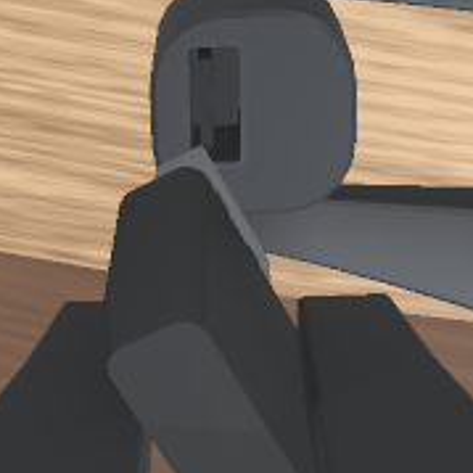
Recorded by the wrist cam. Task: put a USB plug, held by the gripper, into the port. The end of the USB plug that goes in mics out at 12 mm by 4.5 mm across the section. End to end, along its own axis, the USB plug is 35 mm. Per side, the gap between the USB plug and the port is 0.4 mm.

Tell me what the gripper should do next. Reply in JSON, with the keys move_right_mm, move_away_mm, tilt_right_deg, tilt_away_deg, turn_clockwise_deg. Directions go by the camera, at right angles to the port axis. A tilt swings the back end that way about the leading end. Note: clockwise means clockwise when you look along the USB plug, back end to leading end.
{"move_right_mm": 0.2, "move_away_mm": 0.0, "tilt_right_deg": 0, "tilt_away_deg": 0, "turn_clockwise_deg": 27}
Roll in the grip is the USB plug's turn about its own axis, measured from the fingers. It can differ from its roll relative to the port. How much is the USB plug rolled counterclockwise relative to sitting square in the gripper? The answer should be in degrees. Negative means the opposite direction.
26.8
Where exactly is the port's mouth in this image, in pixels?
(214, 105)
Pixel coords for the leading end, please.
(212, 214)
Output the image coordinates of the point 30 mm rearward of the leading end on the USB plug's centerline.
(213, 399)
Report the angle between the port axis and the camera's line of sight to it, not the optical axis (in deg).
18.4 deg
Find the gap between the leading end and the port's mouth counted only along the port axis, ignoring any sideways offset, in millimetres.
28.8 mm
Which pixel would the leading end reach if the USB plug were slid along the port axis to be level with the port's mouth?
(212, 105)
